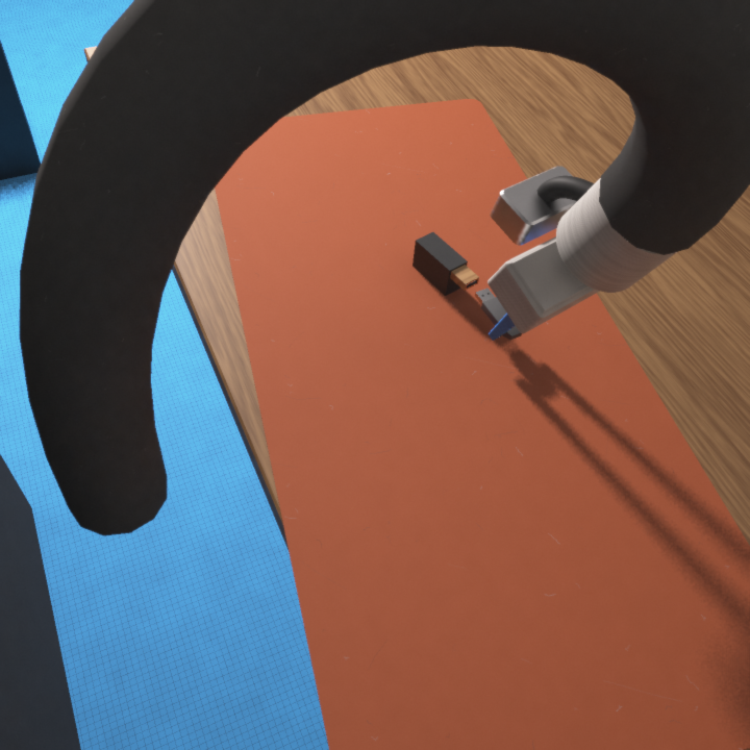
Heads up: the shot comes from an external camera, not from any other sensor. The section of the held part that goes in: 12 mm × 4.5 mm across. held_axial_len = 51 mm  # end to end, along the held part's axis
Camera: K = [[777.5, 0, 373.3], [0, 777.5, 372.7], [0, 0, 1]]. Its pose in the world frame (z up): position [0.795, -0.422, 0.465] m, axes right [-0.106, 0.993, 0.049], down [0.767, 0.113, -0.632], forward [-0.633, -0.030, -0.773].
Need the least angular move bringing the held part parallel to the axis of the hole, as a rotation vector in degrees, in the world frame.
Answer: [2, -3, 8]

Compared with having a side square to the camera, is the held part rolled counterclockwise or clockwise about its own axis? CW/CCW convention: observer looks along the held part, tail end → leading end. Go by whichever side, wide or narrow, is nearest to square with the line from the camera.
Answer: Clockwise

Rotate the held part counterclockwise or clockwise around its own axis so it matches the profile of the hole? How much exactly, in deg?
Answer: Hard to tell from this view: somewhere between 20° clockwise and 13° counterclockwise. I'd look again from closer, or from another side.

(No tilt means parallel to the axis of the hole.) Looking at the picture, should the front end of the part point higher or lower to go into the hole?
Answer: lower

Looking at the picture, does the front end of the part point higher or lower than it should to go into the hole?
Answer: higher

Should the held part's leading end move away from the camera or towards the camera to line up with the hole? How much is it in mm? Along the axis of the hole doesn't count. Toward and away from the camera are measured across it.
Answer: Away, 1.9 mm

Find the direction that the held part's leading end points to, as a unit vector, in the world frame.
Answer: [-0.82, -0.57, 0.06]

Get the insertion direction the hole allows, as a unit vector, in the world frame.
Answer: [-0.73, -0.68, 0.00]

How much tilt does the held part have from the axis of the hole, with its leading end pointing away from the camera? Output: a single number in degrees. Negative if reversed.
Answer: 2
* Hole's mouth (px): (471, 283)
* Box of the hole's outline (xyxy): [465, 278, 477, 288]
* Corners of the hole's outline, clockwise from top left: (466, 284), (477, 278), (476, 283), (465, 288)
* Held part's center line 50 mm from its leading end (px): (516, 335)
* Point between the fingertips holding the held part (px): (505, 329)
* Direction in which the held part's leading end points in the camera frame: [-0.47, -0.73, 0.49]
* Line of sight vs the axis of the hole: 62°
